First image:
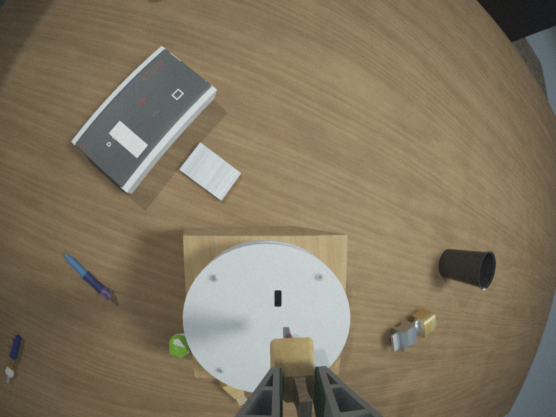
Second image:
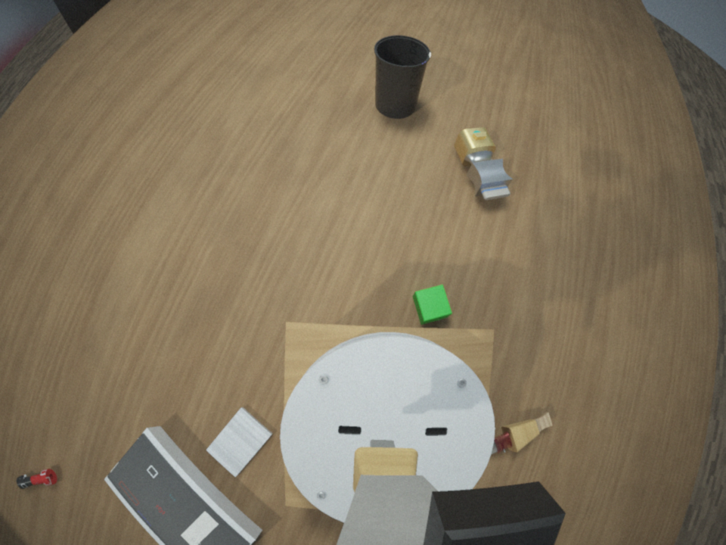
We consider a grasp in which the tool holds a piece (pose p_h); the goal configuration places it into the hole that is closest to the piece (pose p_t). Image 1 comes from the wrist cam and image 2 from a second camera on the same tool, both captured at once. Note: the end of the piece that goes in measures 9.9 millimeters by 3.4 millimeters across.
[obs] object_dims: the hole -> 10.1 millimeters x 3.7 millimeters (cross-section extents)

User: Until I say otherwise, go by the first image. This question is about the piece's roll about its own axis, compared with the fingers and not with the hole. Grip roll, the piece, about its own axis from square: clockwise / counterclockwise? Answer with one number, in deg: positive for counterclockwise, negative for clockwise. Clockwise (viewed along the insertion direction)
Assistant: 0
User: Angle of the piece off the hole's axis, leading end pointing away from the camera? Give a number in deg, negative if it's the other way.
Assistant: 1
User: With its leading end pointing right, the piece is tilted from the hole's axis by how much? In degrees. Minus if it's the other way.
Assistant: -1
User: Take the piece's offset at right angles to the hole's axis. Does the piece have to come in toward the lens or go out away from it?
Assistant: in
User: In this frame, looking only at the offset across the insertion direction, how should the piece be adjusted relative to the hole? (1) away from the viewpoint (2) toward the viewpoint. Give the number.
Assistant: 2
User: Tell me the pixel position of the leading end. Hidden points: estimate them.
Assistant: [285, 334]
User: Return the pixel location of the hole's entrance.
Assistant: [277, 298]
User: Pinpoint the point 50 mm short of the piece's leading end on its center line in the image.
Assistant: [298, 388]
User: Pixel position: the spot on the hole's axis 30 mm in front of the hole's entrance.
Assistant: [281, 317]
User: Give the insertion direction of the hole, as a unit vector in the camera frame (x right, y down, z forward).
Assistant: [-0.06, 0.00, 1.00]
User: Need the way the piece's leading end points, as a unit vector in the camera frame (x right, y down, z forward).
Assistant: [-0.07, 0.01, 1.00]
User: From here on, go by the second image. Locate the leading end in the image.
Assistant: [382, 443]
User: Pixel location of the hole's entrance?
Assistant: [349, 430]
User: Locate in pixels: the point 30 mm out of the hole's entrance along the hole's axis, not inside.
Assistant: [347, 457]
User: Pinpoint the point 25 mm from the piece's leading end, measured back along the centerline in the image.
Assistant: [384, 470]
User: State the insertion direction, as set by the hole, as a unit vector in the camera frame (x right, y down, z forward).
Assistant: [-0.01, 0.06, 1.00]
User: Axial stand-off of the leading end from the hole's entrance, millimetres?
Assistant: 21.4 mm
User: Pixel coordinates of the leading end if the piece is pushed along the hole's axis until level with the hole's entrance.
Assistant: [379, 425]
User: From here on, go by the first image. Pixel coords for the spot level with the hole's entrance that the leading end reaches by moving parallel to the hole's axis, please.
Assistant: [282, 319]
